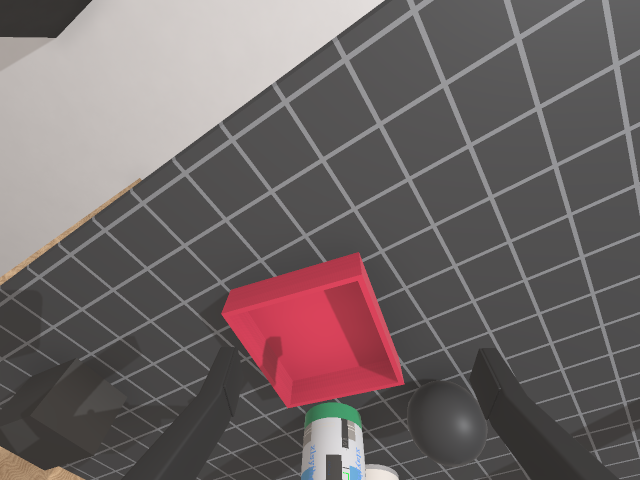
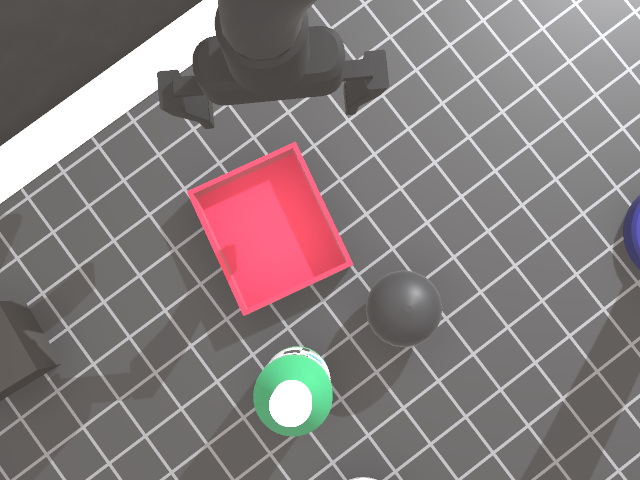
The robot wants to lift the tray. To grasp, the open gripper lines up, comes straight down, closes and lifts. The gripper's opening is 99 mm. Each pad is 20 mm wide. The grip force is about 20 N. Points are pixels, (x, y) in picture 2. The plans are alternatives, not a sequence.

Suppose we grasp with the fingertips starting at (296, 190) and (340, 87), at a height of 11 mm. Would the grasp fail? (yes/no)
no

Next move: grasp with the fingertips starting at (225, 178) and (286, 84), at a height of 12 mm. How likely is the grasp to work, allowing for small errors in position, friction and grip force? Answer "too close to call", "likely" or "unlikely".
unlikely

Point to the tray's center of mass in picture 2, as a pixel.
(271, 229)

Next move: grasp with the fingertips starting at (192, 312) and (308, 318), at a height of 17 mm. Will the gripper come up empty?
Yes

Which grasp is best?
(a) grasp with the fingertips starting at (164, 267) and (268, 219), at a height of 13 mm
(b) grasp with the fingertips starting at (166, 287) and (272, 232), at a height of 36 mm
(a)

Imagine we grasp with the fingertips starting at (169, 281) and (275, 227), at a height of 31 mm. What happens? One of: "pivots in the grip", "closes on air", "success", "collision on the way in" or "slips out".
closes on air

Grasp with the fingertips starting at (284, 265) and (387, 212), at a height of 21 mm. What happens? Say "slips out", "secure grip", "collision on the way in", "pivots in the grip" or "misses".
secure grip

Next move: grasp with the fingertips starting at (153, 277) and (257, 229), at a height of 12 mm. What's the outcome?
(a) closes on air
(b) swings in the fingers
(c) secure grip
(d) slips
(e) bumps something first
c

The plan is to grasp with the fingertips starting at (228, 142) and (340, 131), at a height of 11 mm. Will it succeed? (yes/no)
no

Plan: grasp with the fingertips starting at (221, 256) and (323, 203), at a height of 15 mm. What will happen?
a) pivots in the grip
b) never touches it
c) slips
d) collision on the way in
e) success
d
